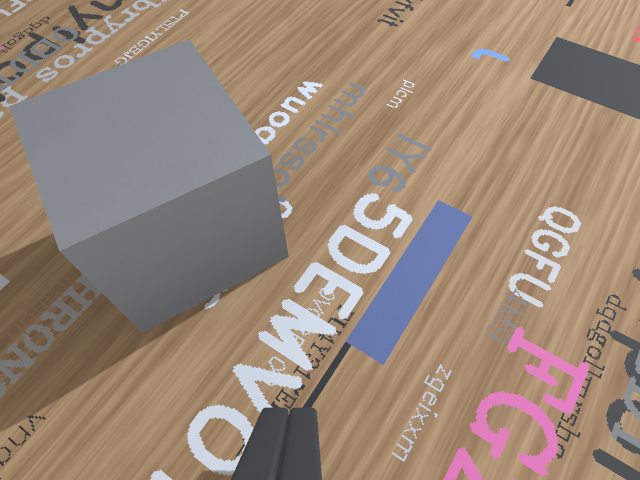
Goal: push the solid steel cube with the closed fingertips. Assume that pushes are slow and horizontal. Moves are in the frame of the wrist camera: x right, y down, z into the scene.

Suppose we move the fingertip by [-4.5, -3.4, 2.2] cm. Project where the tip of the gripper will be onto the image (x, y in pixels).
[125, 268]

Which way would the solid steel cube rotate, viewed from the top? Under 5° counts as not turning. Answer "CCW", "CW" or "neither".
CW
